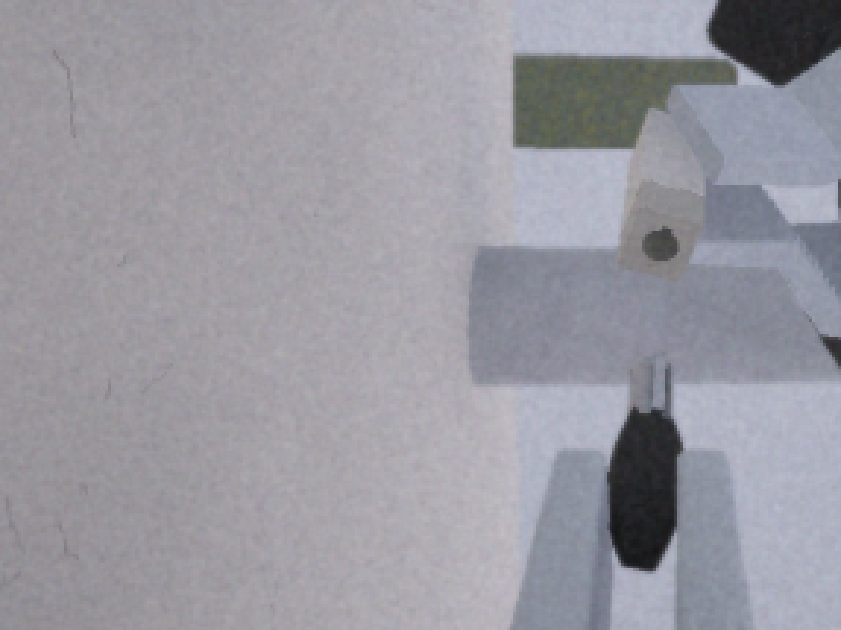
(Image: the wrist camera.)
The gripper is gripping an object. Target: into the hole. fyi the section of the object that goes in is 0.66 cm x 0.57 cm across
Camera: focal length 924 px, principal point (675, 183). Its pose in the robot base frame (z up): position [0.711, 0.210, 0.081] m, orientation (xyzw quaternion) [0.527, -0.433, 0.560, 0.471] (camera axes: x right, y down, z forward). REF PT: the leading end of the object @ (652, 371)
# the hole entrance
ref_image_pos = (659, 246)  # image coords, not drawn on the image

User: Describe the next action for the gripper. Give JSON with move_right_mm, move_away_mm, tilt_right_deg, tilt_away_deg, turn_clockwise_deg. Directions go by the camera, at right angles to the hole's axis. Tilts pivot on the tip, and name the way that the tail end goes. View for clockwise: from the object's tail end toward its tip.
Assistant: {"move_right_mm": 0.0, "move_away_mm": 0.0, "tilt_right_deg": 0, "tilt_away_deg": 0, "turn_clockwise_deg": 0}
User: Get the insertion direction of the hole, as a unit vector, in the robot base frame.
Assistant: [0.71, -0.71, 0.07]
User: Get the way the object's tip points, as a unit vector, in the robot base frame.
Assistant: [0.71, -0.71, 0.07]
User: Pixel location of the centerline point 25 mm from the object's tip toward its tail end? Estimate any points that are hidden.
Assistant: (642, 539)
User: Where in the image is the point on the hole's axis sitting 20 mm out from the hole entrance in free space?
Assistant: (654, 337)
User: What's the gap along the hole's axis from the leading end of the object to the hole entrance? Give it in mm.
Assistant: 26 mm
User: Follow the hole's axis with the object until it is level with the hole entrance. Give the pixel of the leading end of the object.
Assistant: (659, 246)
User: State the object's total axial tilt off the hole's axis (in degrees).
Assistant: 0°
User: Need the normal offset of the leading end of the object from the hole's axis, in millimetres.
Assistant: 0 mm
